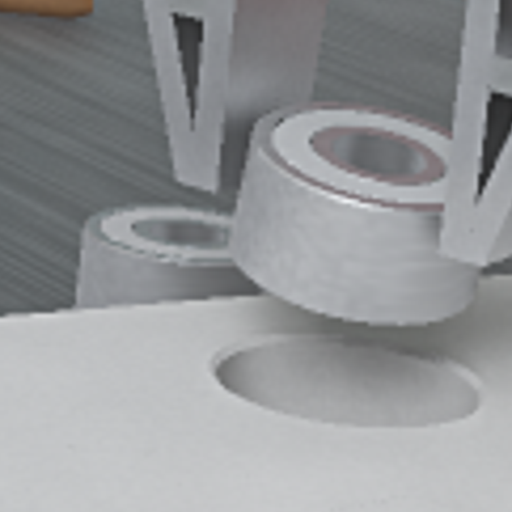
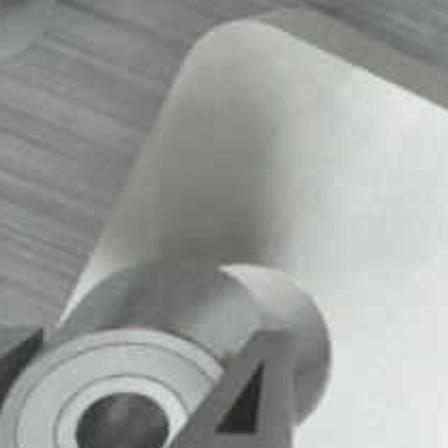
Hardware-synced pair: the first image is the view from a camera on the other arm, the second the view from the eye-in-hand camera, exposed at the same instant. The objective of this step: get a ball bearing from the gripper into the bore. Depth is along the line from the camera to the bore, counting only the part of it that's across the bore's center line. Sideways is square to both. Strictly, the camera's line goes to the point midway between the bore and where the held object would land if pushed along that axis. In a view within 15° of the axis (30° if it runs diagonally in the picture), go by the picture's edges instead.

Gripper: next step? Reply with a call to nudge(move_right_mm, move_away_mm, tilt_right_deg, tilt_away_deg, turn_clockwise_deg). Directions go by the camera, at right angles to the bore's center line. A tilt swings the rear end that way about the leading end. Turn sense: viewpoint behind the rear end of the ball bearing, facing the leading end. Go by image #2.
nudge(8.0, 2.5, -11, 1, 0)
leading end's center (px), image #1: (353,263)
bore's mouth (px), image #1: (349,378)
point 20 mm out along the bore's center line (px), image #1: (376,171)
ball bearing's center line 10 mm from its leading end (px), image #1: (375,169)
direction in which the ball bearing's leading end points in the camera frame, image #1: [-0.24, 0.92, 0.31]
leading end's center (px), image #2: (168,348)
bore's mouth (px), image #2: (239,354)
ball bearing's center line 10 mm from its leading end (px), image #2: (130,418)
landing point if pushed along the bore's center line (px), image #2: (204,306)
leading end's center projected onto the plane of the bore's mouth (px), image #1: (342,349)
